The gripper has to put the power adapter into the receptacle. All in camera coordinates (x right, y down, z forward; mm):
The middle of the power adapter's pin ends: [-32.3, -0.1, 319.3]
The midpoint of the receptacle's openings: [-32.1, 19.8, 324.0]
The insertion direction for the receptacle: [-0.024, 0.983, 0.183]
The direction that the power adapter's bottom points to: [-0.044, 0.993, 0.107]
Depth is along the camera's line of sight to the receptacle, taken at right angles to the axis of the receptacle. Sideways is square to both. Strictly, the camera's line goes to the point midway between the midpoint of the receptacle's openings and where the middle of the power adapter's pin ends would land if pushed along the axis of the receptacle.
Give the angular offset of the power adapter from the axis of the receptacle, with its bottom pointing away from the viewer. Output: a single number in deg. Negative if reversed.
-4

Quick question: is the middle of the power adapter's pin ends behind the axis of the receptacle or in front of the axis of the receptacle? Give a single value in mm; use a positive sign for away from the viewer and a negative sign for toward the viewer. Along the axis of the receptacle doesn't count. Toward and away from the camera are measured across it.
-1.0

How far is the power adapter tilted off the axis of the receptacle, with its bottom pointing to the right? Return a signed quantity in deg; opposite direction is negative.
-2

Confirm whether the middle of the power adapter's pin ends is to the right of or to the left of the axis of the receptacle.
left
